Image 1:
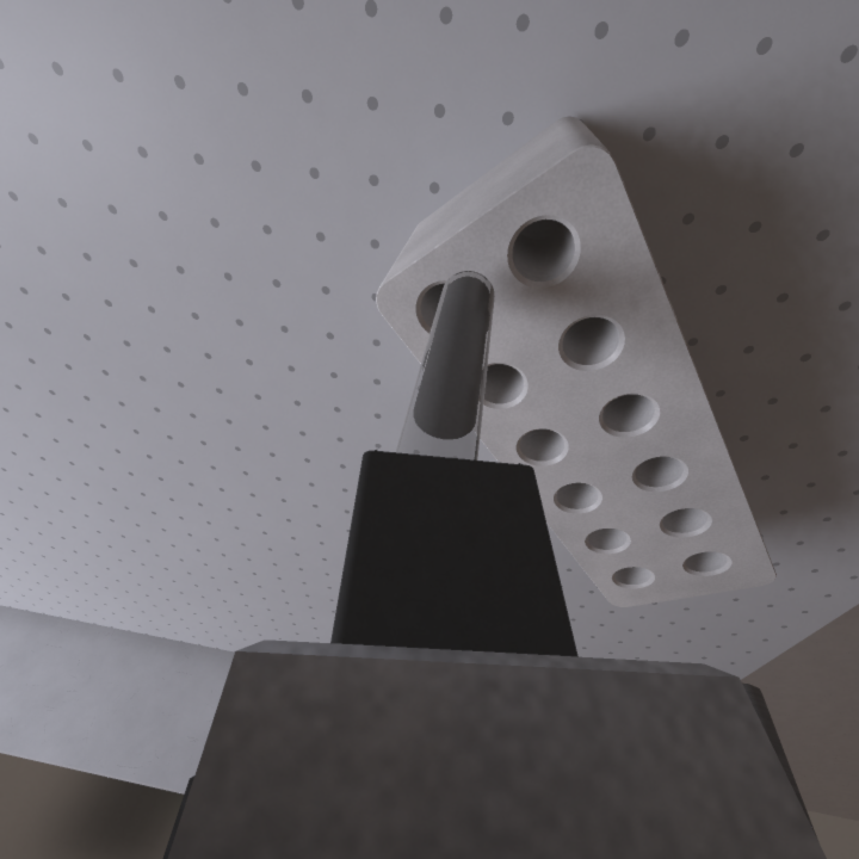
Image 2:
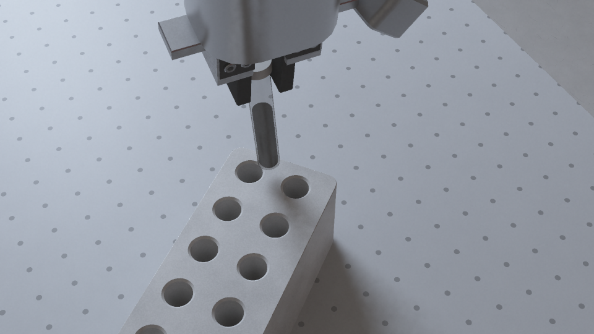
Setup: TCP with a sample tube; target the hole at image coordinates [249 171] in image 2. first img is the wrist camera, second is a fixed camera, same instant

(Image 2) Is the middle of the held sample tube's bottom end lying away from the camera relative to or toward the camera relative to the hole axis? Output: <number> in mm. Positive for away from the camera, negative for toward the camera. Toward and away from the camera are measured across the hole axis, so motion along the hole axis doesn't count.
-2
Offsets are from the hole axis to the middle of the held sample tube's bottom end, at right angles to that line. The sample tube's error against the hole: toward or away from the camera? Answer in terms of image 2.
Toward
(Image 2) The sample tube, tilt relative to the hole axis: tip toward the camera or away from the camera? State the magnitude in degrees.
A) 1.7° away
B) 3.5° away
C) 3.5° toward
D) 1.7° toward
A
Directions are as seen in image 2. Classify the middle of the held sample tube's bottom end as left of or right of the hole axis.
Right
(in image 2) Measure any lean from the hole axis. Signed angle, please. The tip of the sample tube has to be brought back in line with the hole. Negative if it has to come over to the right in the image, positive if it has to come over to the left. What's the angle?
2.9°
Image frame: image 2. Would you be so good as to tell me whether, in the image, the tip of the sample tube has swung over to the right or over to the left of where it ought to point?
It has swung 2.9° over to the right.
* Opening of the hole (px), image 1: (446,311)
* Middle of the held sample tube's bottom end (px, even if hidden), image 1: (468,294)
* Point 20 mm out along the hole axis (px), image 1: (435,347)
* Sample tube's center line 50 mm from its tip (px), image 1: (440,436)
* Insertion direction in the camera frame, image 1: [0.15, -0.65, 0.74]
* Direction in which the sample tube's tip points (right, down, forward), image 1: [0.15, -0.69, 0.70]
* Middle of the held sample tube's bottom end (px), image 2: (268,162)
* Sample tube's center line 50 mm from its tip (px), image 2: (261,104)
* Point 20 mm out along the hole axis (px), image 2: (248,149)
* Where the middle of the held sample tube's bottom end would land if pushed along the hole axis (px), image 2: (269,172)
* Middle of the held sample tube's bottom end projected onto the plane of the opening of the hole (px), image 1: (471,279)
